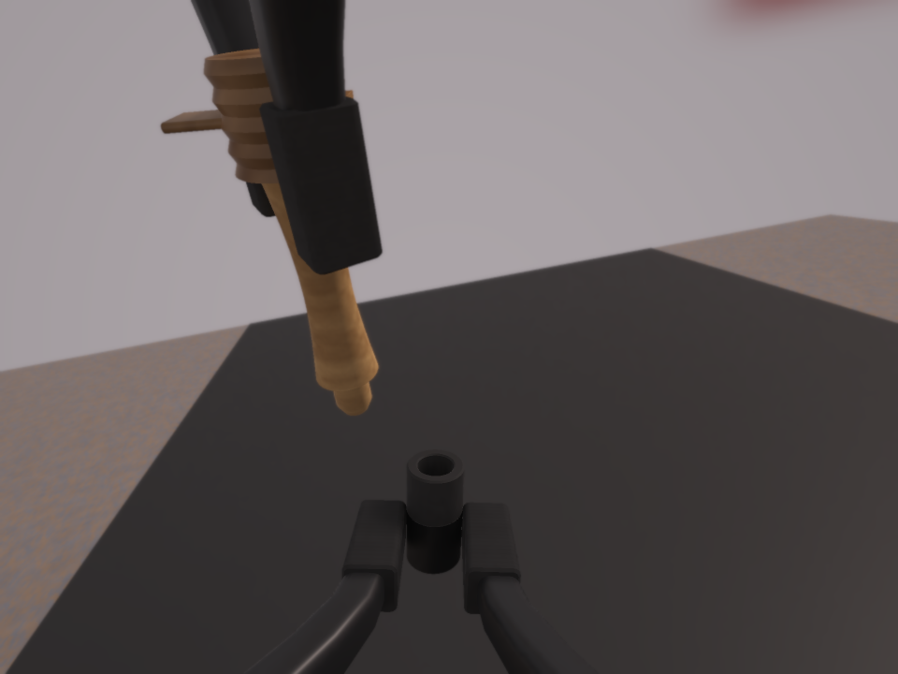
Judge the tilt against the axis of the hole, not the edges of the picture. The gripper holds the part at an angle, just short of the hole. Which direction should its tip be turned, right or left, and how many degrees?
Left, 7 degrees
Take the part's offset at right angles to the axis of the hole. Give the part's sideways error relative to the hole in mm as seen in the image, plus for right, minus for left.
-16.9 mm
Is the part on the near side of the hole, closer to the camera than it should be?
No
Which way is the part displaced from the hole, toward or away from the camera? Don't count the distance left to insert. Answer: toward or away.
away
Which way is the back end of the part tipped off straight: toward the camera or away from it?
The back end is tipped toward the camera.
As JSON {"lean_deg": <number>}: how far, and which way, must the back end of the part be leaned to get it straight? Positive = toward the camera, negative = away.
{"lean_deg": -14}
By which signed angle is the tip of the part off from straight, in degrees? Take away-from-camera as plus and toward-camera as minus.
+14°
